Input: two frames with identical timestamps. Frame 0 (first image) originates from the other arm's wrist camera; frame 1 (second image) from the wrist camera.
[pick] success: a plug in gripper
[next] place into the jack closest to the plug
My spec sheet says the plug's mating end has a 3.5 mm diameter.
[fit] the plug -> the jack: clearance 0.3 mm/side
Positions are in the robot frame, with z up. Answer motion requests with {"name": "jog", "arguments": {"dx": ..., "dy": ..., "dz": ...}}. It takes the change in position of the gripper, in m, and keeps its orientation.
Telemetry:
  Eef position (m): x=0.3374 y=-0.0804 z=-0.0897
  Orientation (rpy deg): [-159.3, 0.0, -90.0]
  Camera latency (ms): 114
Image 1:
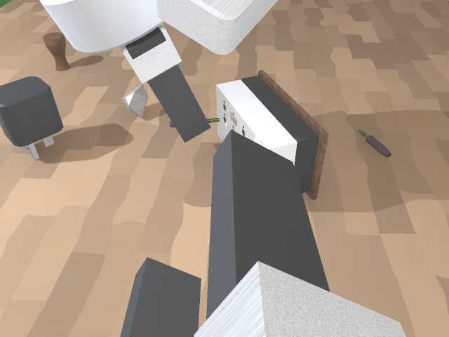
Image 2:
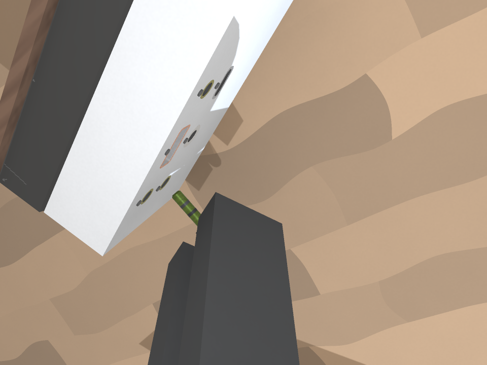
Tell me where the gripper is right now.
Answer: x=0.3374 y=-0.0804 z=-0.0897

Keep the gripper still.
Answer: {"name": "jog", "arguments": {"dx": 0.0000, "dy": 0.0000, "dz": 0.0000}}
